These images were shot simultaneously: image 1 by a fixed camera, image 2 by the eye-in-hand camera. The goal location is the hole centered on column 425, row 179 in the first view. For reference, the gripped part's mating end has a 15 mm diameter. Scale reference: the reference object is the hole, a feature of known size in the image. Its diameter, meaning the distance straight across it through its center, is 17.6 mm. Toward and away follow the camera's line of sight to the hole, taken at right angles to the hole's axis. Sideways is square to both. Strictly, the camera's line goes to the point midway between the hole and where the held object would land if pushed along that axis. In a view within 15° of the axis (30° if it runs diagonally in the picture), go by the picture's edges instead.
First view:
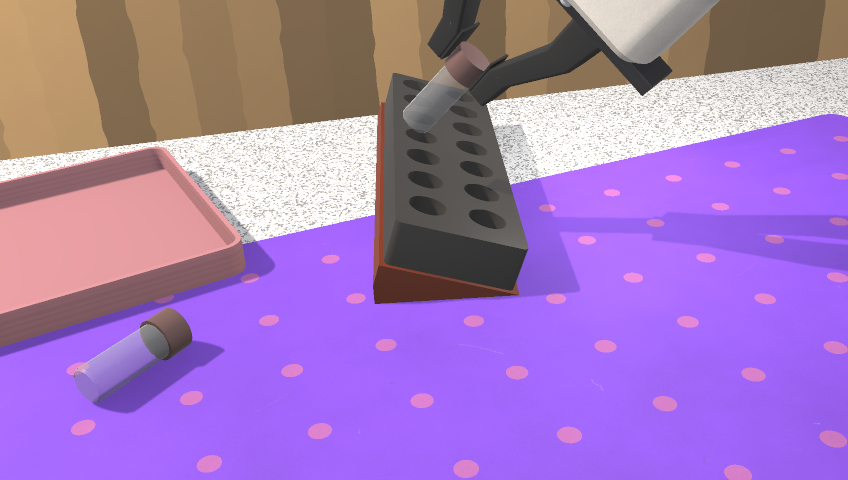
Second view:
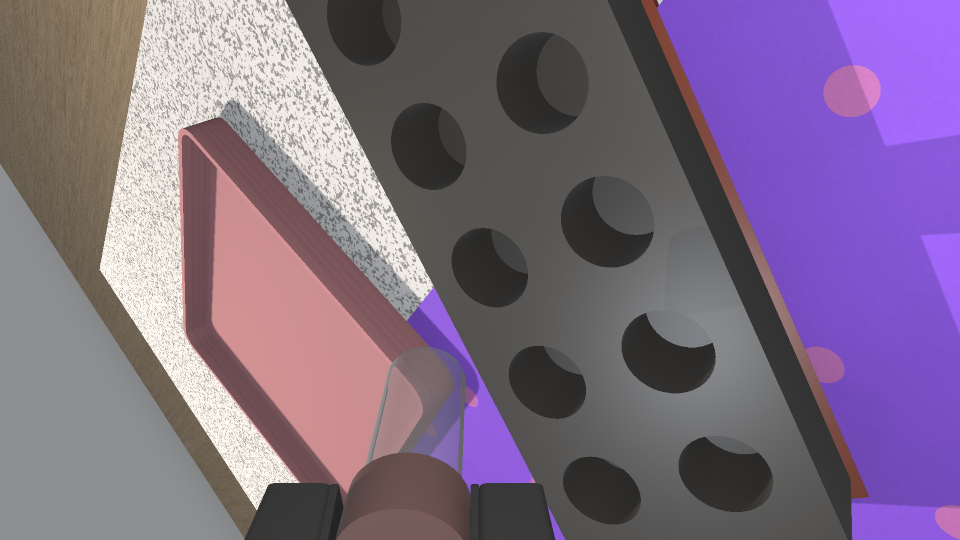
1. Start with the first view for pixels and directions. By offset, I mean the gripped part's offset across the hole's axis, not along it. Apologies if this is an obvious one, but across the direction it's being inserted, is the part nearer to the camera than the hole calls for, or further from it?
further
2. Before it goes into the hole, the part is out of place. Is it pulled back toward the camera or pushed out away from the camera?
Pushed out
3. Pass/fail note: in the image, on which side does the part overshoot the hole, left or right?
Left
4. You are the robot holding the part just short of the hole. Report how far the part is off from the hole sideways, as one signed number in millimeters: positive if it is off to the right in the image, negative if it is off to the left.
-12 mm
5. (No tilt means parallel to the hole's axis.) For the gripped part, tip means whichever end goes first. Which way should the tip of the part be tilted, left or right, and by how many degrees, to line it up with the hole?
Right, 24.8 degrees
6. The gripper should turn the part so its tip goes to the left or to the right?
So the tip goes to the right.
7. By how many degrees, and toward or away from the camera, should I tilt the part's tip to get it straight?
9.7 degrees, toward the camera.
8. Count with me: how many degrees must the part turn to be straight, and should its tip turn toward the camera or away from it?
9.7 degrees, toward the camera.
